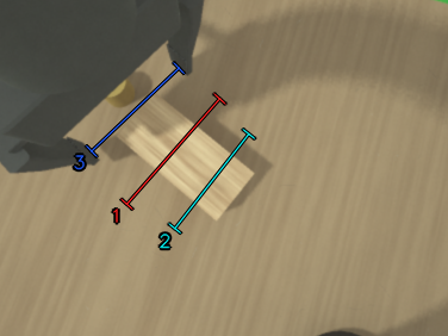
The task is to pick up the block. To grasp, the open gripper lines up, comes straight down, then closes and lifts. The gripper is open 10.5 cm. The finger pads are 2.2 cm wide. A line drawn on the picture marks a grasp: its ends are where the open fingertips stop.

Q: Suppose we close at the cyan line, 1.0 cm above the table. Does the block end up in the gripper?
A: Yes.
